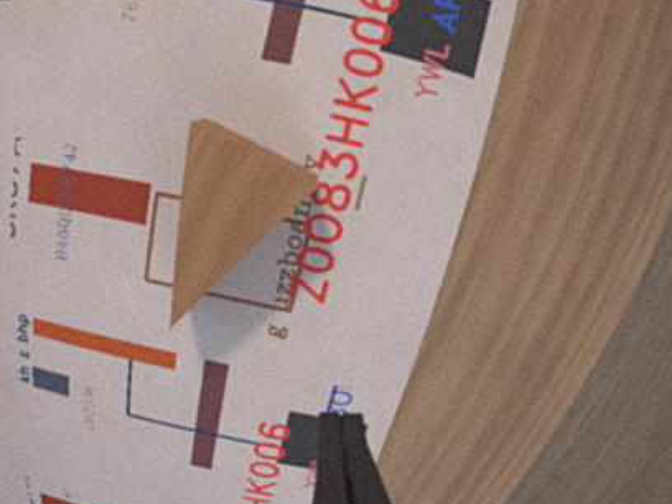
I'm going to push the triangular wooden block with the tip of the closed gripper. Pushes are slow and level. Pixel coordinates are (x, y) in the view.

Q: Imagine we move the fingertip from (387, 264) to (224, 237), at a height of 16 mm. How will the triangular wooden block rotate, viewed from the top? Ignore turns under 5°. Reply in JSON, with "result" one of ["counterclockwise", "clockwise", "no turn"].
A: {"result": "clockwise"}

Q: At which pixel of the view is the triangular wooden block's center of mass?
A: (229, 207)

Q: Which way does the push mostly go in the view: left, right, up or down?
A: left
